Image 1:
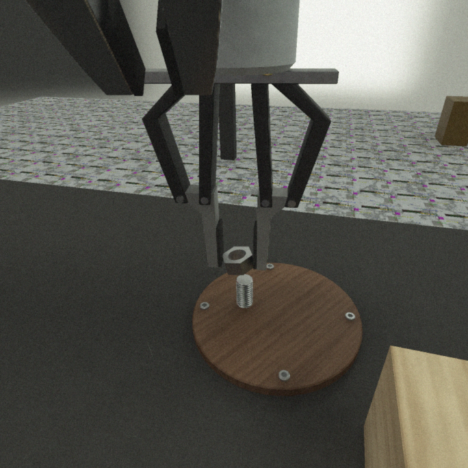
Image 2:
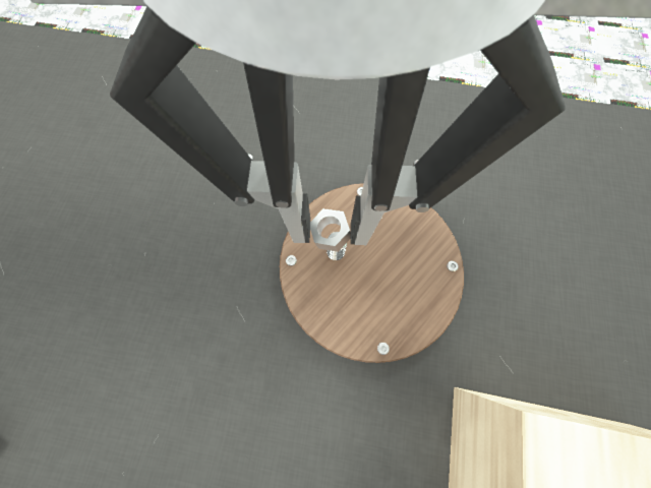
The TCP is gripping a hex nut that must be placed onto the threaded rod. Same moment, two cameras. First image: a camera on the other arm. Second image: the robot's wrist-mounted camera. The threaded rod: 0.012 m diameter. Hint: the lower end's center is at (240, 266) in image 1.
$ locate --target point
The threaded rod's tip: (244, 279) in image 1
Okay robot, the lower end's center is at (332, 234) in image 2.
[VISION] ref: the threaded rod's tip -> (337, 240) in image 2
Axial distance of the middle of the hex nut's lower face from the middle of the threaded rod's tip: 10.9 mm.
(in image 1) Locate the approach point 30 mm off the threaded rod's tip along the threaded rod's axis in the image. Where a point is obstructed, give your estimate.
(244, 244)
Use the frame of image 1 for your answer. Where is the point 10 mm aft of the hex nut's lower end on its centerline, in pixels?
(236, 254)
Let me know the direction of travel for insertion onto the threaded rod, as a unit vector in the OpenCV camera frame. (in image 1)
[0.01, 0.85, 0.52]
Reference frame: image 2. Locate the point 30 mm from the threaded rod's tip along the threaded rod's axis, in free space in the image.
(339, 220)
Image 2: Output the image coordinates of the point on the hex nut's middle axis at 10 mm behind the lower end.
(329, 227)
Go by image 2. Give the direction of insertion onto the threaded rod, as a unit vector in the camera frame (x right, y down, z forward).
[0.00, 0.32, 0.95]
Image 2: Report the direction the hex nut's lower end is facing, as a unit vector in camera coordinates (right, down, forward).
[0.20, 0.33, 0.92]
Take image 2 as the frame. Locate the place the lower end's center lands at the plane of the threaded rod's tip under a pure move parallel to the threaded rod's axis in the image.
(332, 240)
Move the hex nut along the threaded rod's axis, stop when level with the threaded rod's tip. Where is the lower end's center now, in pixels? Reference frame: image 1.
(240, 278)
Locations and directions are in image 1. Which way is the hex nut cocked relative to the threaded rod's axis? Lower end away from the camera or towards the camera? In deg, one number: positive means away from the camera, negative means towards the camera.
-2
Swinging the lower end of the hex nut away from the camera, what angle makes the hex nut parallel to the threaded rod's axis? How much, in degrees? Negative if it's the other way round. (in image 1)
2
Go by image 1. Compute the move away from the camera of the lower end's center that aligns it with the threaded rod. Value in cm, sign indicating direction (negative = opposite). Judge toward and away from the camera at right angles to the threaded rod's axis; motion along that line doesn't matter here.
-0.04
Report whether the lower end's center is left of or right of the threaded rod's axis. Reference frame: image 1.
Left
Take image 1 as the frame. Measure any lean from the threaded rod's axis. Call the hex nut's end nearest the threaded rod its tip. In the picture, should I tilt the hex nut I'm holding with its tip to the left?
Yes
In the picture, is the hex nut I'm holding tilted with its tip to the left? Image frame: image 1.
No
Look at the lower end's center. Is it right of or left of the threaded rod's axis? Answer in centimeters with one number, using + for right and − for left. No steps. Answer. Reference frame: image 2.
-0.30
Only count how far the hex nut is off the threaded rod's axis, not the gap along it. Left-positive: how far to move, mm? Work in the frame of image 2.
-3.0 mm
